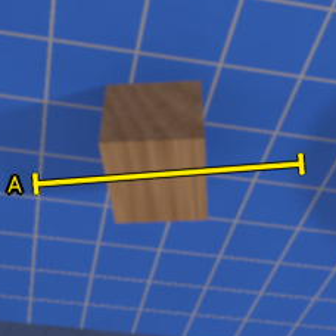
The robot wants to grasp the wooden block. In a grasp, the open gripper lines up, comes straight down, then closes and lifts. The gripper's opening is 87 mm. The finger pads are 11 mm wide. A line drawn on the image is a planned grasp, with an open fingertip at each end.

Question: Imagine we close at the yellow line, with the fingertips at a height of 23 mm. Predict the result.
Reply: It's held firmly, and lifts cleanly.
